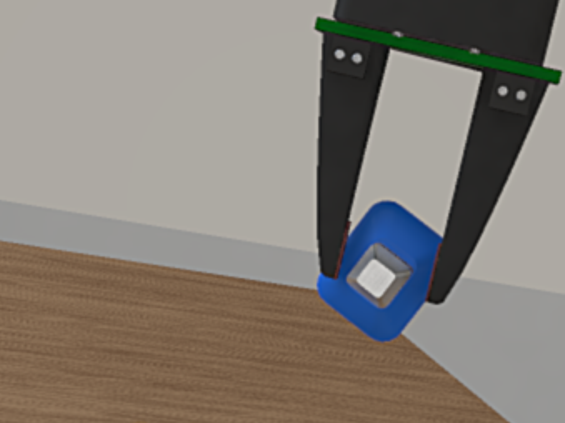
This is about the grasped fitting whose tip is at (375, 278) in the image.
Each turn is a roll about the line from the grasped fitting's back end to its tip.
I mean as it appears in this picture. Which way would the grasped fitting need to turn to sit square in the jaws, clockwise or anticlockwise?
Anticlockwise
